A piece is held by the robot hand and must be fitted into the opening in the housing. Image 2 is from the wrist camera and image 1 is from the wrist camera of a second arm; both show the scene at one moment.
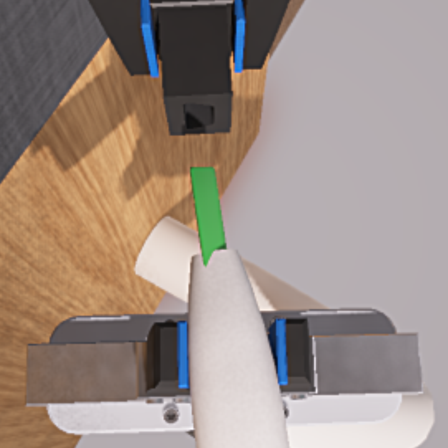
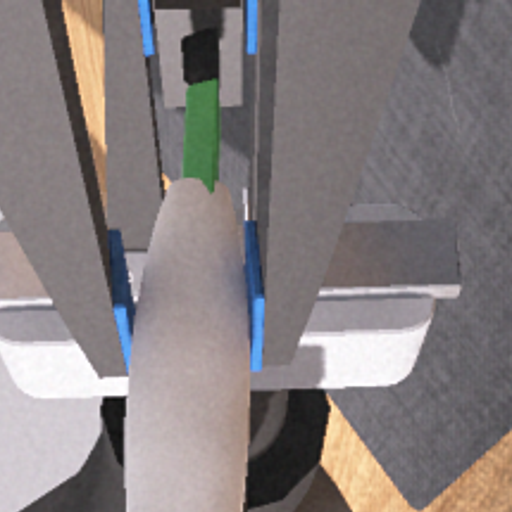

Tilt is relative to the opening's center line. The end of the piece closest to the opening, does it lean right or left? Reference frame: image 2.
It leans right.
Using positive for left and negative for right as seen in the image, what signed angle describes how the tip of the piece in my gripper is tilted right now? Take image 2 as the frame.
-5°
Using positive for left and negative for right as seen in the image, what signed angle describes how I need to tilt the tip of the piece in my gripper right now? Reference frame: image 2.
5°
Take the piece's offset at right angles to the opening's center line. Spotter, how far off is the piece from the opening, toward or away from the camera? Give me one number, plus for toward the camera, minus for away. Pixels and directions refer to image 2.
+3 mm
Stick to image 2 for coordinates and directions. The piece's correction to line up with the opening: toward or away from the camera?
Away
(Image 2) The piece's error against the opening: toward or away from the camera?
Toward
